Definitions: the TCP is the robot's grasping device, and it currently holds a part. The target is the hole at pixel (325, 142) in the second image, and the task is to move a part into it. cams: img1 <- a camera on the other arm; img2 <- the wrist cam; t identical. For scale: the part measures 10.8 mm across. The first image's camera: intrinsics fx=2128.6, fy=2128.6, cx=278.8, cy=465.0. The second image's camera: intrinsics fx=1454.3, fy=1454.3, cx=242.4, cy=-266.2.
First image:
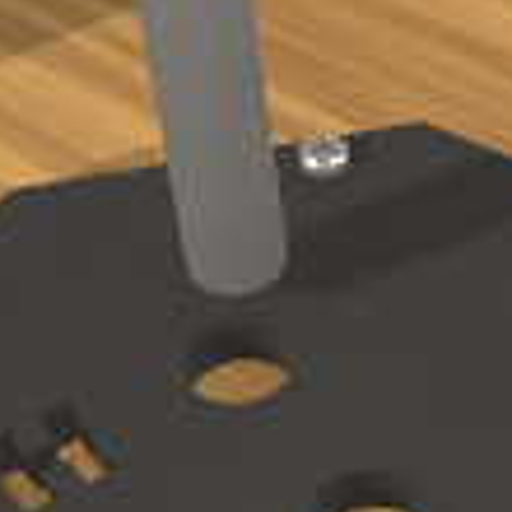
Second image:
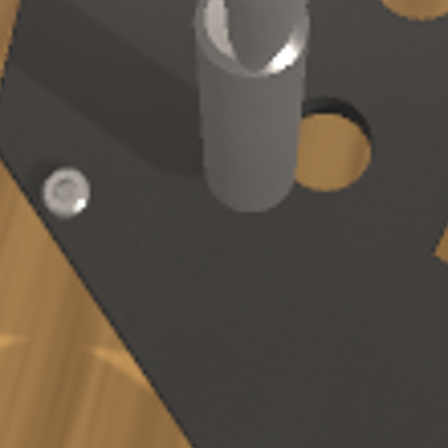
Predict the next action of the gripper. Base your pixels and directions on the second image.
Swing the part's top 3° left, pivoting on its lower end. Shift the part 9.3 mm right and 4.0 mm away from the camera. Then slide it straight in.
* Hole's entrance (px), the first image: (238,361)
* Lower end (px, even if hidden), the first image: (237,263)
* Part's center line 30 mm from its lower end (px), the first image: (203,50)
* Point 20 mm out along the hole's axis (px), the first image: (219,222)
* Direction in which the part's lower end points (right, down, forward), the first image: [0.10, 0.61, 0.79]
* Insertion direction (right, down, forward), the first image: [0.08, 0.64, 0.76]
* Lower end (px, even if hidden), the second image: (250,169)
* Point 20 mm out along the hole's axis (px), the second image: (324,84)
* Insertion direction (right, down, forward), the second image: [0.05, 0.56, 0.83]
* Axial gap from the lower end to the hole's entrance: 4.3 mm
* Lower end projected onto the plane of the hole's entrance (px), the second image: (251,180)
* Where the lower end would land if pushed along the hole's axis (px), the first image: (241,292)
